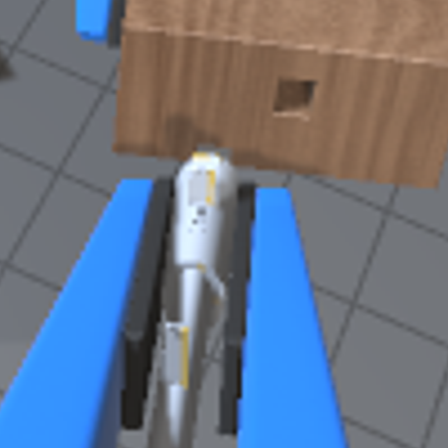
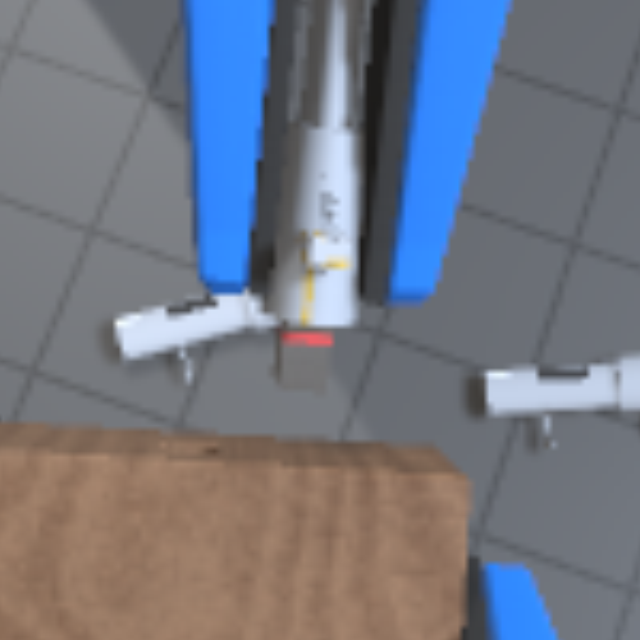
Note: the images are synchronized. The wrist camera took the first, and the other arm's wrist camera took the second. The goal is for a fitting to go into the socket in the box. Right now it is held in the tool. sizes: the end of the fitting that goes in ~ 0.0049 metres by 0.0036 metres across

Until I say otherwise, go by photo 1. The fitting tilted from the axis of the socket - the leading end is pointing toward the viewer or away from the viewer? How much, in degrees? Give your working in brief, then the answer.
If it were straight, the fitting would be seen about 47° from end-on
It's seen about 42° from end-on
Its back end leans 47 - 42 = 5° toward the viewer, so its leading end points away from the viewer
Answer: Away, 5 degrees

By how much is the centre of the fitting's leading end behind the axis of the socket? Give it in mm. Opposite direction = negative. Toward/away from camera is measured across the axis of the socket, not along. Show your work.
Photo 1: leading end at (213, 163), socket at (294, 98)
Photo 2: leading end at (298, 385), socket at (189, 448)
Let g be the gap along the axis, d the offset away from photo 1's camera, and s the offset to the right in photo 1
s ≈ -8.4 mm
In photo 1 it looks 7.5 mm out along the axis: 0.69 g + 0.72 d + 0.03 s = 7.5
In photo 2 it looks 5.2 mm out along the axis: 0.99 g + 0.11 d - 0.01 s = 5.2
Solving: g = 4.4 mm, d = 6.5 mm
Answer: 6.5
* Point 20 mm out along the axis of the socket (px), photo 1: (288, 240)
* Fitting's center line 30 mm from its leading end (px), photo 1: (179, 382)
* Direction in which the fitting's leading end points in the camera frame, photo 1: [0.04, -0.48, 0.87]
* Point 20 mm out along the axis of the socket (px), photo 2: (207, 173)
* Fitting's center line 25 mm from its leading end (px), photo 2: (331, 59)
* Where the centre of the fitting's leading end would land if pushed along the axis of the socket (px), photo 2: (295, 444)
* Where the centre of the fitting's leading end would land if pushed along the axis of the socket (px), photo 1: (216, 133)

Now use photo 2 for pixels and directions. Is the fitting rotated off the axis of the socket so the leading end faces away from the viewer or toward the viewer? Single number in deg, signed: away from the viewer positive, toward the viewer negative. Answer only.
5
